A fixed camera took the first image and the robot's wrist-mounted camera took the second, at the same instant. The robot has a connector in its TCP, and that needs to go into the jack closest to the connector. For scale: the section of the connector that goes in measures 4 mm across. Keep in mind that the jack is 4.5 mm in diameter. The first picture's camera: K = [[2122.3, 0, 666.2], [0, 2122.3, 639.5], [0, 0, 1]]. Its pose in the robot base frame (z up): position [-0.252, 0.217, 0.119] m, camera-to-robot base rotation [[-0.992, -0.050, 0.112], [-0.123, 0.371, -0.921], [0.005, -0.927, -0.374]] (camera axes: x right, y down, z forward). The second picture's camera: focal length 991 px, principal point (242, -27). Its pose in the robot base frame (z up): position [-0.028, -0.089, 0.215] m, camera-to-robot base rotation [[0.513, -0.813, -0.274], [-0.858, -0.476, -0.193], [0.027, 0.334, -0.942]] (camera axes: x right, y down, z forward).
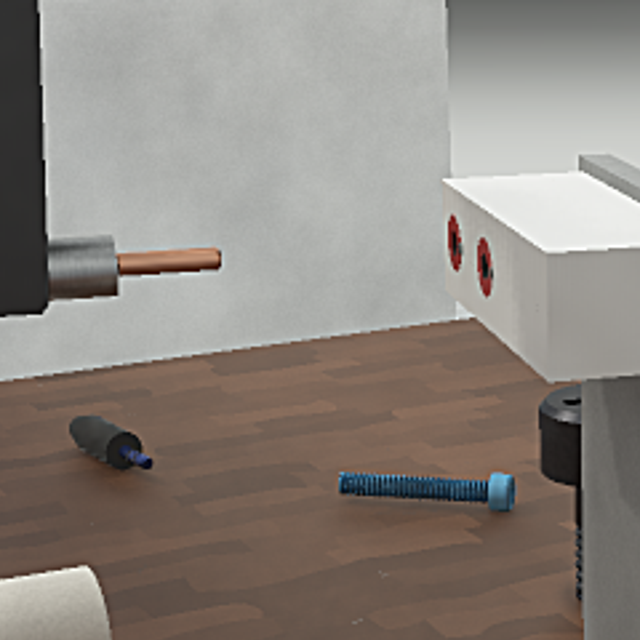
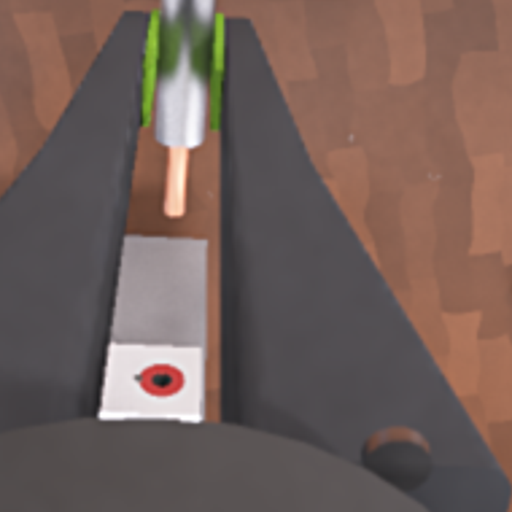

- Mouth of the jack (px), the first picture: (454, 243)
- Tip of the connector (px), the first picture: (220, 258)
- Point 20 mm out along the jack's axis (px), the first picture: (344, 250)
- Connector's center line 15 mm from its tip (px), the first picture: (132, 264)
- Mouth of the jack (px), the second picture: (161, 380)
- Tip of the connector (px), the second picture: (174, 213)
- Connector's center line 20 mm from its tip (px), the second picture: (180, 124)
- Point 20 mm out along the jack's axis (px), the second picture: (166, 303)
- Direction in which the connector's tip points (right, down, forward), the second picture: [-0.08, 0.94, 0.33]
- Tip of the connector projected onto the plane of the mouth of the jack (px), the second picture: (162, 379)
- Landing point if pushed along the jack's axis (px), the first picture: (454, 243)
